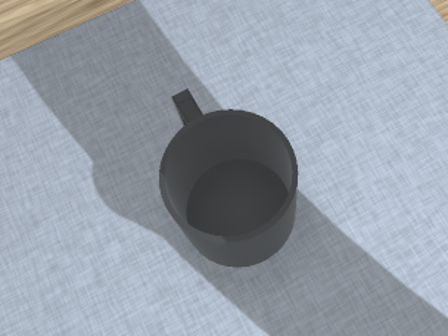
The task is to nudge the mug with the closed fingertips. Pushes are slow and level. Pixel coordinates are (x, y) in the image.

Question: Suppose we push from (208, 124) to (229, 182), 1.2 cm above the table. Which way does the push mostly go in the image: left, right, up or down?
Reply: down

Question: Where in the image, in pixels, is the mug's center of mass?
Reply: (230, 188)

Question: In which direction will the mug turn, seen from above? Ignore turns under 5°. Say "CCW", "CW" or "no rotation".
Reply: no rotation
